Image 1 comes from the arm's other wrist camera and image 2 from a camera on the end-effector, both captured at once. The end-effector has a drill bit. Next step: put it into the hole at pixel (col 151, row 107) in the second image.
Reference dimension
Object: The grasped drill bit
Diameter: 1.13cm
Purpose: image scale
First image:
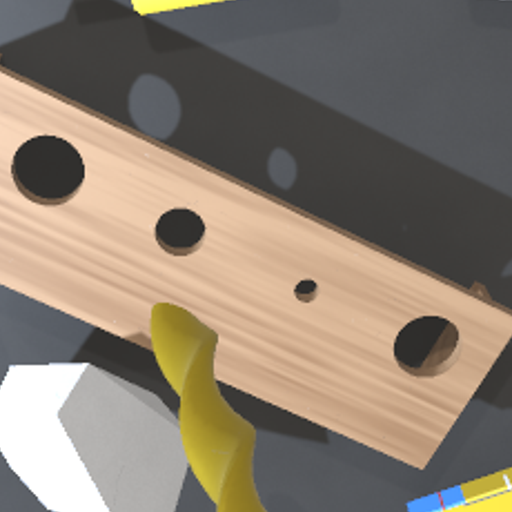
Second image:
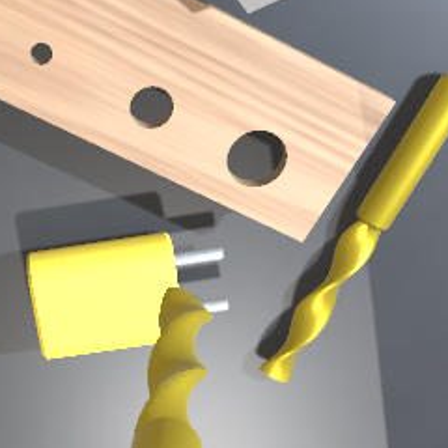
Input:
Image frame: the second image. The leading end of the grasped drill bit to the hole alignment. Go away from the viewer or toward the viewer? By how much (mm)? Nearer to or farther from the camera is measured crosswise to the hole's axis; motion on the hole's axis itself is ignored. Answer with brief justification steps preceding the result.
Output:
The second image: leading end at [187, 304], hole at [151, 107]
The first image: leading end at [178, 320], hole at [180, 232]
Let g be the gap along the axis, d the offset away from the second image's camera, and s the offset to the right in the second image
s ≈ -5.7 mm
In the second image it looks 42.5 mm out along the axis: 0.32 g + 0.95 d + 0.03 s = 42.5
In the first image it looks 15.4 mm out along the axis: 0.34 g - 0.88 d + 0.33 s = 15.4
Solving: g = 89.3 mm, d = 14.8 mm
So: 14.8 mm toward
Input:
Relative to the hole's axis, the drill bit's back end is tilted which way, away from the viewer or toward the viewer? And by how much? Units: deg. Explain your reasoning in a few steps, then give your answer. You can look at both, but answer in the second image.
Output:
Leading end at [187, 304]
50 mm back along its center line: [172, 409]
If it were straight, that would be at [224, 439]
The difference has a component of 39.3 px toward the viewer
At about 4.78 px/mm, that's 39.3 / 4.78 = 8.2 mm
Its back end leans asin(8.2 / 50) = 9° that way, so its leading end points away from the viewer
So: 9 degrees toward
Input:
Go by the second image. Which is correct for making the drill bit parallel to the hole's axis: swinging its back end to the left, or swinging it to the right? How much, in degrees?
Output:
8 degrees right
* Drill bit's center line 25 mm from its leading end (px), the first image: [205, 399]
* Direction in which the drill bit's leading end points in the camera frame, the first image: [-0.19, -0.53, 0.82]
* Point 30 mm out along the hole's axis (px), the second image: [163, 142]
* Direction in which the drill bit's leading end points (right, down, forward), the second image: [0.19, -0.34, 0.92]
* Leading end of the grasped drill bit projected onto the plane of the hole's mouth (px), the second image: [146, 161]
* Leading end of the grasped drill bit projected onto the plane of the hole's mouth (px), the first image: [182, 168]
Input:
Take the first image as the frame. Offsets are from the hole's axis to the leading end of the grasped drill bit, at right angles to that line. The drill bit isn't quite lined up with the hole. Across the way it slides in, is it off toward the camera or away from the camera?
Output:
toward
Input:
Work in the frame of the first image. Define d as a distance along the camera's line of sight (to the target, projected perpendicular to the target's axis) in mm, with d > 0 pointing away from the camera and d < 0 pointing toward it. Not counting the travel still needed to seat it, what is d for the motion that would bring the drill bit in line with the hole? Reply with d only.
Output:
16.2
